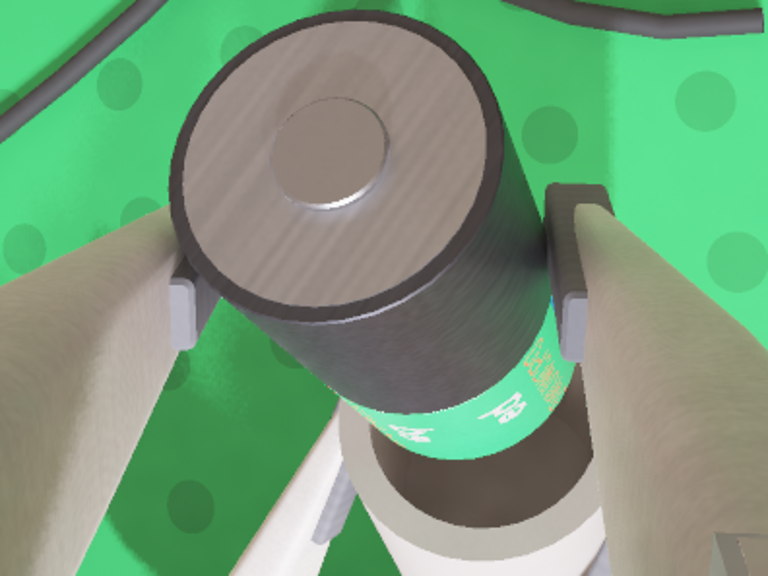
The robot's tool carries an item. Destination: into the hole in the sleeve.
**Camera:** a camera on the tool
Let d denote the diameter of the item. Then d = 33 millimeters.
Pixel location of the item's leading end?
[461, 342]
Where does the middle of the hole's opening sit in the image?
[485, 411]
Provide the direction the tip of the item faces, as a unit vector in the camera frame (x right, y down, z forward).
[0.17, 0.40, 0.90]
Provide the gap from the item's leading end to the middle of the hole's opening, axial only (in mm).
14
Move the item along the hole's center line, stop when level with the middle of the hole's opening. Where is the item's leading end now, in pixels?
[469, 379]
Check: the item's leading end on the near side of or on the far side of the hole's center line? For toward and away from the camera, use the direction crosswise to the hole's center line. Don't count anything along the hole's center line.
far side
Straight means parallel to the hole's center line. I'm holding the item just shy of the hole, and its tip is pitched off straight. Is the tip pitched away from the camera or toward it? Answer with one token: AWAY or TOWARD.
AWAY
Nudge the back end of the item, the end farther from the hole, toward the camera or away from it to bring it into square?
Away from it
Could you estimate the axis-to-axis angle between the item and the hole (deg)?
9
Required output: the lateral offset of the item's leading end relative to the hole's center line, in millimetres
6
